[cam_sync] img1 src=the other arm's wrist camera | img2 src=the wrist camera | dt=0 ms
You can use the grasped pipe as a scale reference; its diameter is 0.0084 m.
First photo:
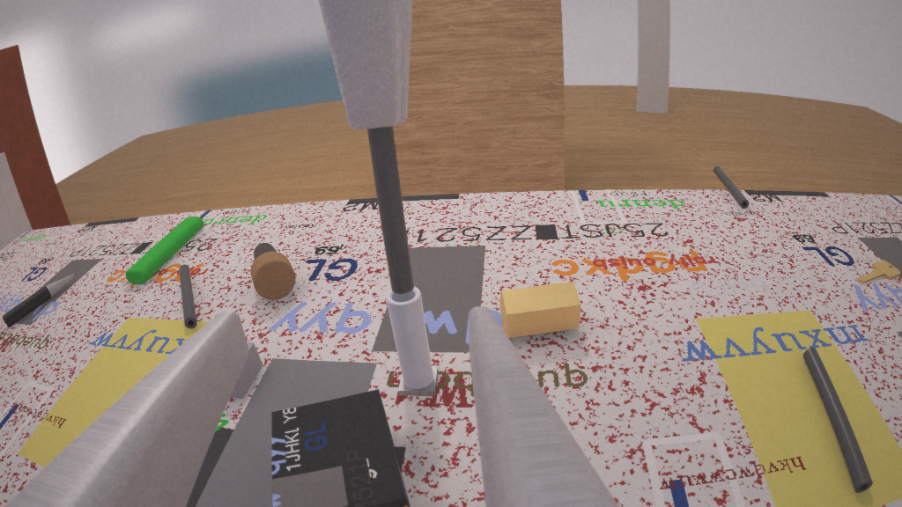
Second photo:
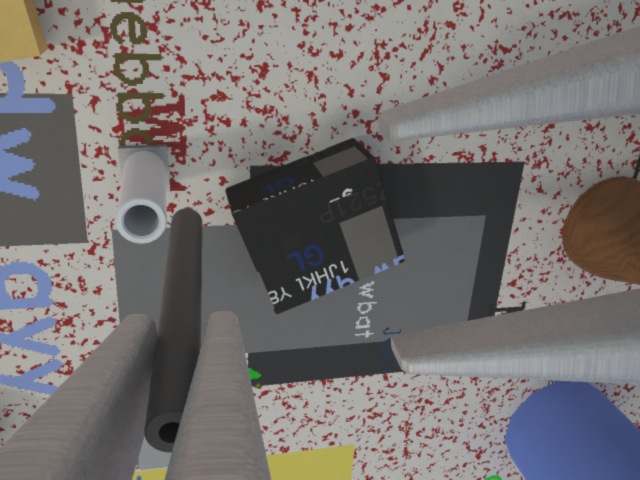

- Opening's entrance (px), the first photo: [403, 294]
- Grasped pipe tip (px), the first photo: [402, 288]
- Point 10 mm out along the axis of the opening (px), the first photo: [399, 273]
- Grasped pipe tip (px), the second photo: [186, 222]
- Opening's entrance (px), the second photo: [141, 221]
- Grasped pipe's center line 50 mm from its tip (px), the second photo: [180, 317]
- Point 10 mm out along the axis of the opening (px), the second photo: [140, 235]
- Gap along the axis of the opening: 11.6 mm
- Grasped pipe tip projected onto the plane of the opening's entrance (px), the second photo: [185, 207]
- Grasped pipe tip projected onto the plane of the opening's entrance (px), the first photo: [407, 312]

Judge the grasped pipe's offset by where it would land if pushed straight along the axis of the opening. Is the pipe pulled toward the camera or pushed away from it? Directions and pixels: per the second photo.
pulled

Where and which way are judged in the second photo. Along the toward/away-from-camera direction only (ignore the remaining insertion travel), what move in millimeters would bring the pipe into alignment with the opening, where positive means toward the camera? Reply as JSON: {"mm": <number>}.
{"mm": -4.3}

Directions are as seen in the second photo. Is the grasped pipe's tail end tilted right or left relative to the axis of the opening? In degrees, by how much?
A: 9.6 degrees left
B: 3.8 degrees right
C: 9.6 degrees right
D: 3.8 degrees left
D

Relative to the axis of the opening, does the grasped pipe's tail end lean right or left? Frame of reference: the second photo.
Left
